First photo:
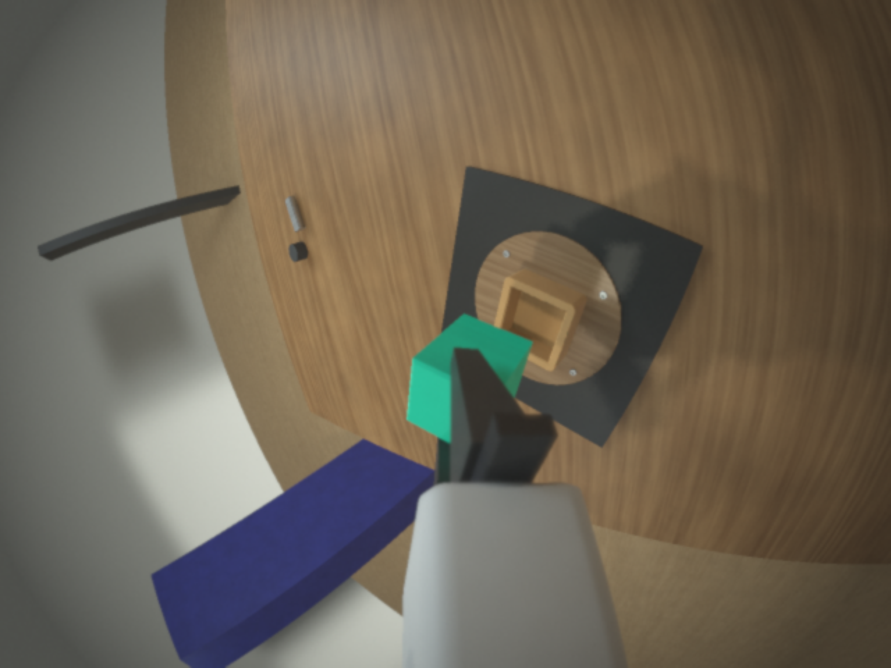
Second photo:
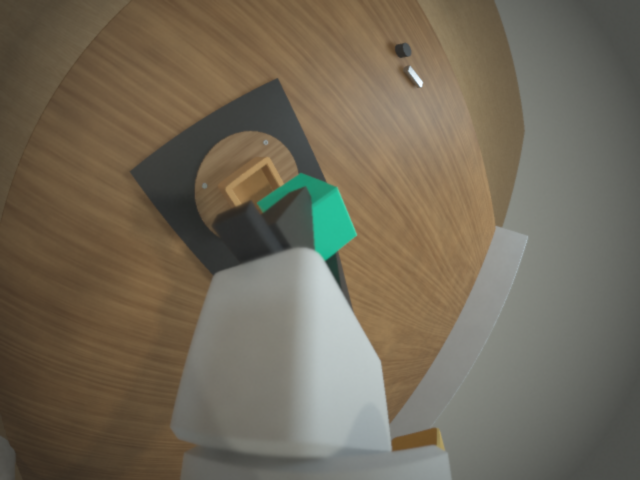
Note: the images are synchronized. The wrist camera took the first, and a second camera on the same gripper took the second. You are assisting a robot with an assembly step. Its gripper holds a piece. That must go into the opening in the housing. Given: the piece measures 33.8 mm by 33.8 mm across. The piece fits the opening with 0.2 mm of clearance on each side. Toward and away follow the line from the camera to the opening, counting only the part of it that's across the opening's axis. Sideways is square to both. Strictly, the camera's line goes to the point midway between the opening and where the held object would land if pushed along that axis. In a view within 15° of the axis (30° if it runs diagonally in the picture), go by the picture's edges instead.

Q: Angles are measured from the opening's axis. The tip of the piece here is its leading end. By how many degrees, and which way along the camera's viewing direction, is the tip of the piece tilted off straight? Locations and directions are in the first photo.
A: 4° away from the camera
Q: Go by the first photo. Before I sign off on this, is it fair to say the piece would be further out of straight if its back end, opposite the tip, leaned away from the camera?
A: No
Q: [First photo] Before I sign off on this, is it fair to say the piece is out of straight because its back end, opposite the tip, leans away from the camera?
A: No
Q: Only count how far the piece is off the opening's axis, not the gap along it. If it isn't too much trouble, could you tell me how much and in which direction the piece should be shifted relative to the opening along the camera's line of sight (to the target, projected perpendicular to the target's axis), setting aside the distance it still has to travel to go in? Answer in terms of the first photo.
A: 3 mm away from the camera
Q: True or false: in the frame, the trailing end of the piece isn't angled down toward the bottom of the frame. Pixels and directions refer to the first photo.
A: False
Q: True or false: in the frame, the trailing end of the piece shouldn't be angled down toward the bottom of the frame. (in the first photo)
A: True
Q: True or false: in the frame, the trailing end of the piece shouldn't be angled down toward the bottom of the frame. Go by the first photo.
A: True
